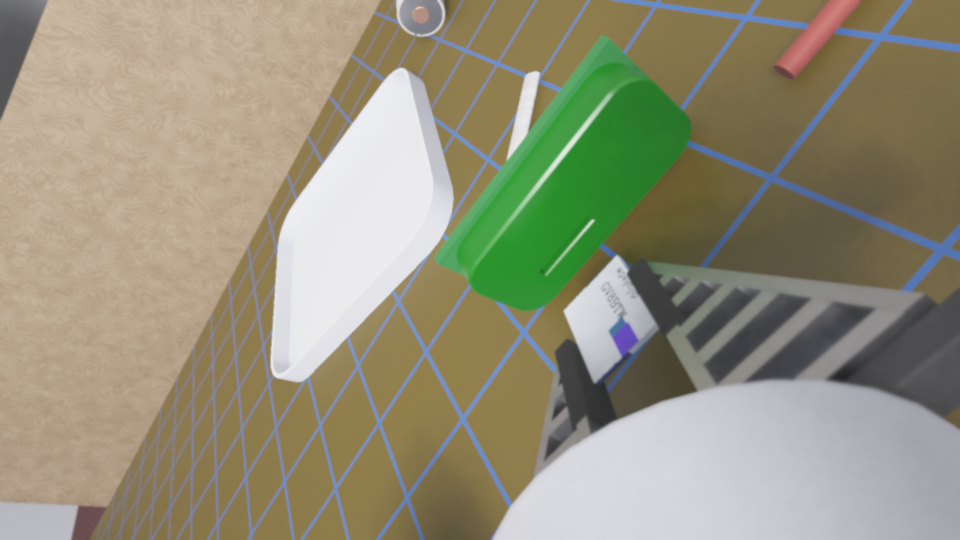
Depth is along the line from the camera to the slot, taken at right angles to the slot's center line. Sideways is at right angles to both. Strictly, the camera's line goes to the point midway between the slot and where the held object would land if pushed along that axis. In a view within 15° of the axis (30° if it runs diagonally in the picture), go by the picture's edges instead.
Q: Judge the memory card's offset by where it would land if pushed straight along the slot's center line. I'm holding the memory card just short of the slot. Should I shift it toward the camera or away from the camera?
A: I should shift it away from the camera.
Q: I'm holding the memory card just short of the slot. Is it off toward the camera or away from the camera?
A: It's off toward the camera.
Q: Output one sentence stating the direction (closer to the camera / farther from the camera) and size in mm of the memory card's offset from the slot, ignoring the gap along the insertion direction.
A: The memory card is 4.0 mm closer to the camera.
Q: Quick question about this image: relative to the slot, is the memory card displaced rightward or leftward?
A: It's displaced leftward.
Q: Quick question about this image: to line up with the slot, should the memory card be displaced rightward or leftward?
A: It should be displaced rightward.
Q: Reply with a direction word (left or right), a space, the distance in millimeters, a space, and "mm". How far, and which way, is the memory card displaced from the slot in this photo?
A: left 1.1 mm
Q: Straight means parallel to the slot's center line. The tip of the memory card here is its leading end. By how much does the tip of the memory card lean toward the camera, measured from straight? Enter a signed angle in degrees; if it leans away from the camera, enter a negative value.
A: -14°
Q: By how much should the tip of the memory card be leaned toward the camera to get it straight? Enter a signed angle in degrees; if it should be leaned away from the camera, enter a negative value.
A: 14°
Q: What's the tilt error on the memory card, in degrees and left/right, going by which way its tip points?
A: 6° right
